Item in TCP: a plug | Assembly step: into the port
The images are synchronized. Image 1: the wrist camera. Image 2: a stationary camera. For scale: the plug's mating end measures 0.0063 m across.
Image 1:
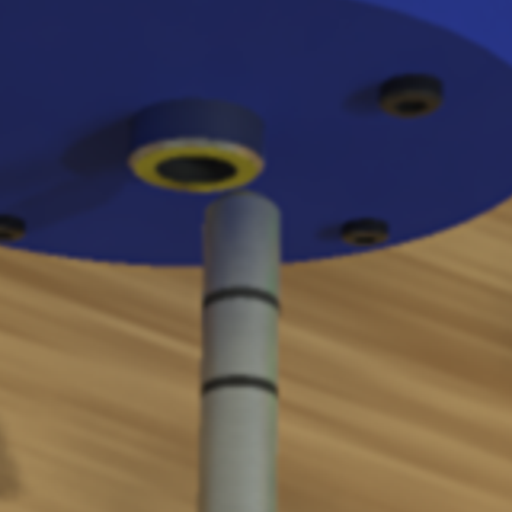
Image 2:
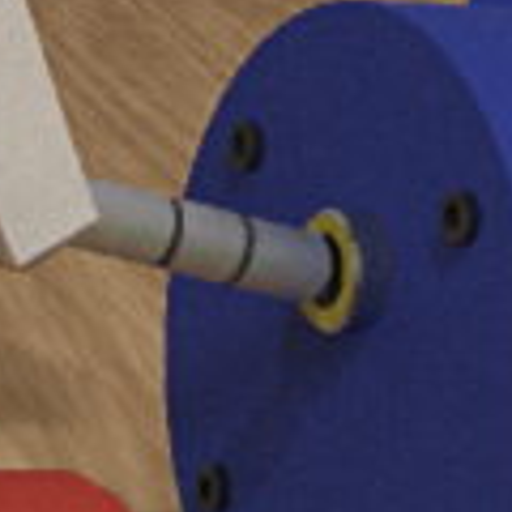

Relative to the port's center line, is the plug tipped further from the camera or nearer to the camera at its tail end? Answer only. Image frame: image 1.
nearer
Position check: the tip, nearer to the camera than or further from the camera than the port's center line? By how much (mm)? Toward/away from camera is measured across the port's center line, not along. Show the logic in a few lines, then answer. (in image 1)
Image 1: tip at (242, 204), port at (196, 169)
Image 2: tip at (317, 270), port at (324, 270)
Let g be the gap along the axis, d the offset away from image 1's camera, and s the offset to the right in image 1
s ≈ 4.0 mm
In image 1 it looks 2.7 mm out along the axis: 0.94 g + 0.34 d - 0.01 s = 2.7
In image 2 it looks 0.0 mm across the axis (down is positive): 0.98 d + 0.21 s = 0.0
Solving: g = 3.2 mm, d = -0.9 mm
So: 0.9 mm nearer
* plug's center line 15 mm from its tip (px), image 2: (178, 236)
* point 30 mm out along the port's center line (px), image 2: (30, 269)
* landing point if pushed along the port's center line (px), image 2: (347, 270)
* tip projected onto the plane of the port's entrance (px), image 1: (243, 167)
